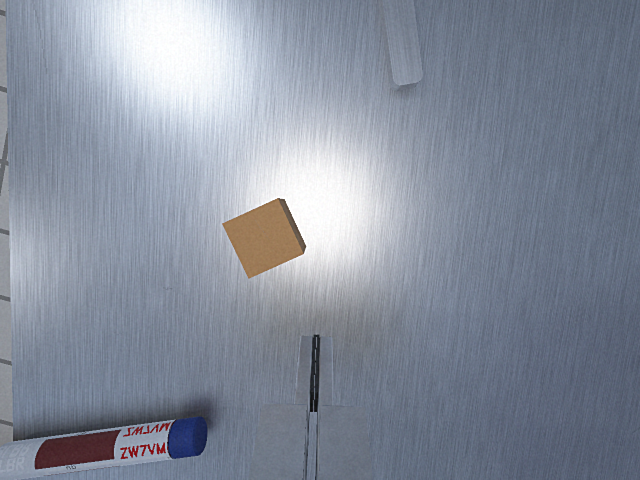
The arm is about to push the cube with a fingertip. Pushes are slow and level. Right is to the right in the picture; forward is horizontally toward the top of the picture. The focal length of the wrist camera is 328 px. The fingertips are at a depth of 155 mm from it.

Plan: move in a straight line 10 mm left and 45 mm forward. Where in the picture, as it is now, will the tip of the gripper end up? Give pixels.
(295, 250)

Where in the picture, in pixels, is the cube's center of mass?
(268, 236)

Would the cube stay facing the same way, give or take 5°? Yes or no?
No

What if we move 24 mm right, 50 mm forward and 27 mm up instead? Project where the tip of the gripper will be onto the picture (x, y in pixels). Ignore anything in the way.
(379, 245)

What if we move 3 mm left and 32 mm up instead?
(307, 380)
